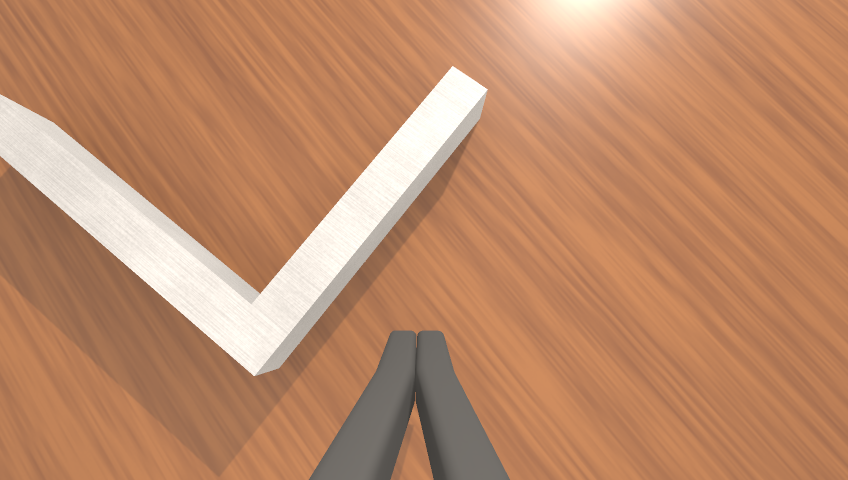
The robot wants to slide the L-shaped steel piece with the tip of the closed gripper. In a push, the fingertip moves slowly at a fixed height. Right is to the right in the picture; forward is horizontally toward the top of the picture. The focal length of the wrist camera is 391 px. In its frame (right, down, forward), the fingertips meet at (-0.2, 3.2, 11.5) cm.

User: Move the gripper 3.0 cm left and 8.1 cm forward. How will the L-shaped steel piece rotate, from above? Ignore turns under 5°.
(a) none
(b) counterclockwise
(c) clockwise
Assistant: b

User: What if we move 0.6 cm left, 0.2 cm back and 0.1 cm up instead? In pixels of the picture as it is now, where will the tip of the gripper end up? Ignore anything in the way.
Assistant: (396, 357)
